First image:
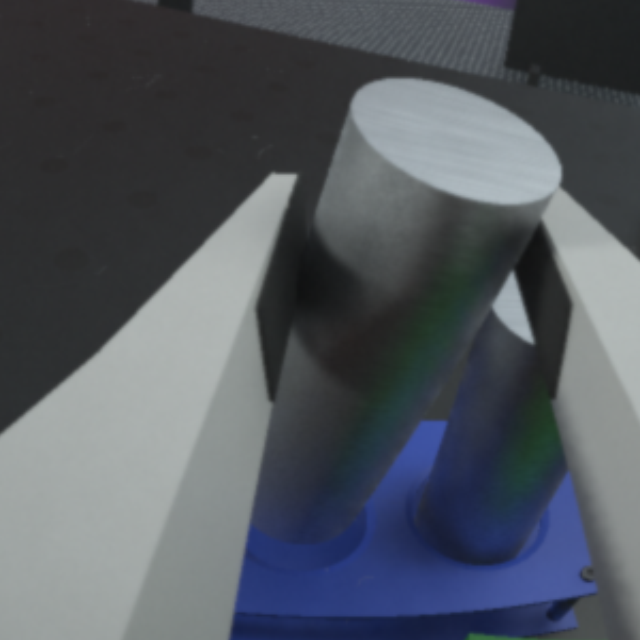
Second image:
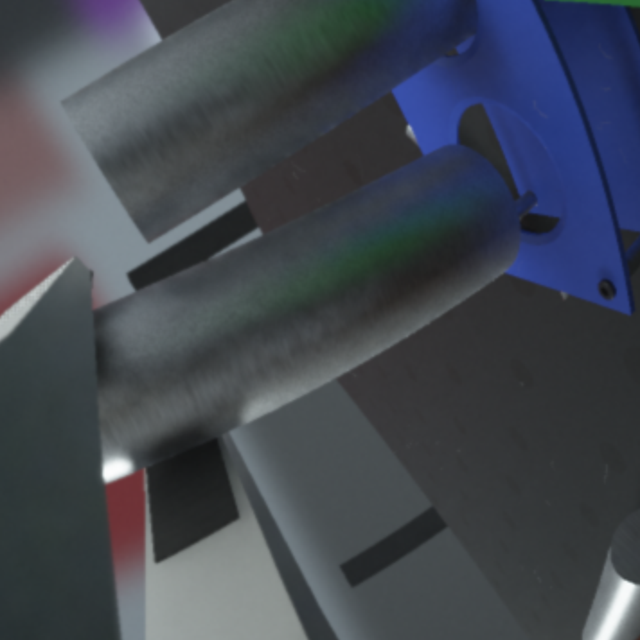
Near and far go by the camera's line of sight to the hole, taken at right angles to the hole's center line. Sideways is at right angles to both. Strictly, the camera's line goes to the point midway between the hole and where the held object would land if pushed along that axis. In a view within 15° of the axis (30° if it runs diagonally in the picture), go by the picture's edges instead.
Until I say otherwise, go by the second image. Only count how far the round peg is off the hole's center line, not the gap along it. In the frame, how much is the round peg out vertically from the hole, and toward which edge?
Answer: 2 mm, toward the bottom edge

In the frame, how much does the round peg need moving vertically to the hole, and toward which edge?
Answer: 2 mm, toward the top edge

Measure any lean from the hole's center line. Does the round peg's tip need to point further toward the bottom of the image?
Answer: No

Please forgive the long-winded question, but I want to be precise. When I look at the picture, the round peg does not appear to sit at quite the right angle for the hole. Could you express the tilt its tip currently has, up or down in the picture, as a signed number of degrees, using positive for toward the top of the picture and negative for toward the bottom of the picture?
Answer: -5.8°

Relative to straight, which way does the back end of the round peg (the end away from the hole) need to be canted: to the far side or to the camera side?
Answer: Far side

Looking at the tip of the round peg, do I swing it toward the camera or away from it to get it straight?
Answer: Toward
